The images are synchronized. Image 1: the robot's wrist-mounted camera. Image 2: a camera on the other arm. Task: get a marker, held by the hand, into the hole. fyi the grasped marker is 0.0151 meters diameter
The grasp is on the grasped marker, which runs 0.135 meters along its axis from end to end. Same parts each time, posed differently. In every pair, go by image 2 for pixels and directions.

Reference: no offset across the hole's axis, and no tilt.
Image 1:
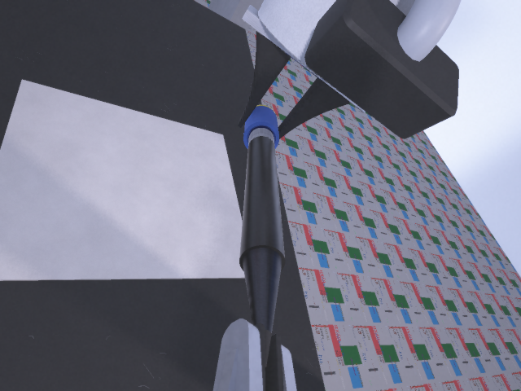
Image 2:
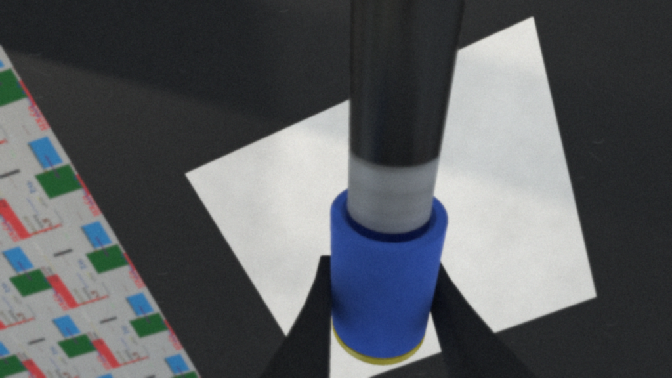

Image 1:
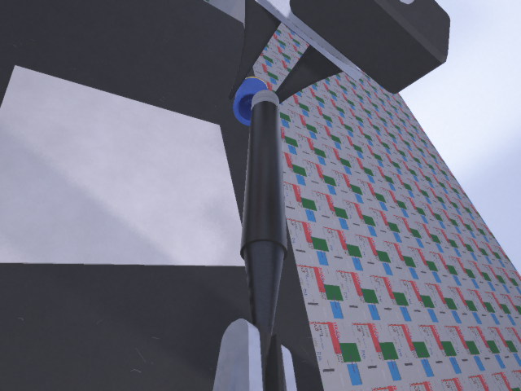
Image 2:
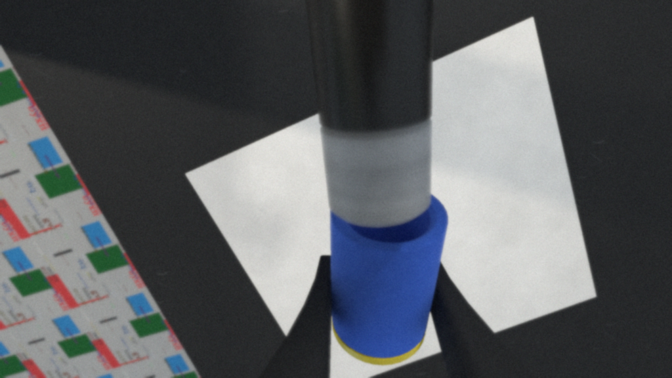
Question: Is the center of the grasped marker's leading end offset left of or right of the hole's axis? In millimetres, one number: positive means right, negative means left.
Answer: -1.6

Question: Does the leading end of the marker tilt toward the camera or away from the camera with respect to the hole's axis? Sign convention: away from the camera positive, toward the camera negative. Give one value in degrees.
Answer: -8

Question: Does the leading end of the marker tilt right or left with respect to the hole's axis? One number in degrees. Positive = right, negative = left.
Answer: 6

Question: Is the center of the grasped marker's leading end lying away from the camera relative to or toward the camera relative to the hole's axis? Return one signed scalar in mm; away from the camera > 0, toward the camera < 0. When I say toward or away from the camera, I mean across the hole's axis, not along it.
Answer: -10.2

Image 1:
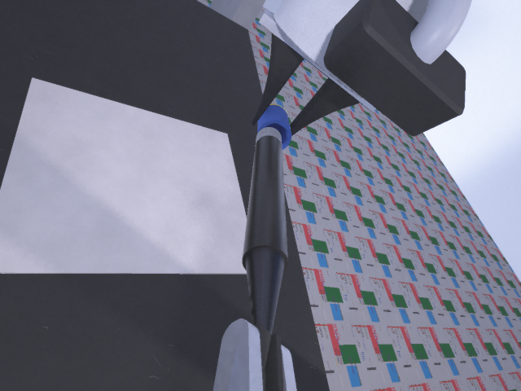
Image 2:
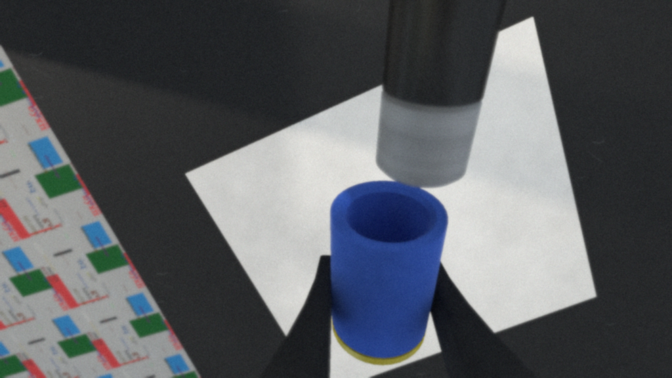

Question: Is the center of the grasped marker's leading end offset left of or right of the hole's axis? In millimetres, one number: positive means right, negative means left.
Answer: 4.5

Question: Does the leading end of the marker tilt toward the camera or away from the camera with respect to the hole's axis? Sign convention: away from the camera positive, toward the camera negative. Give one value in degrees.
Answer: -2

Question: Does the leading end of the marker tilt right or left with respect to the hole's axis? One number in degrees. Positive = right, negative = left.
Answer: -1
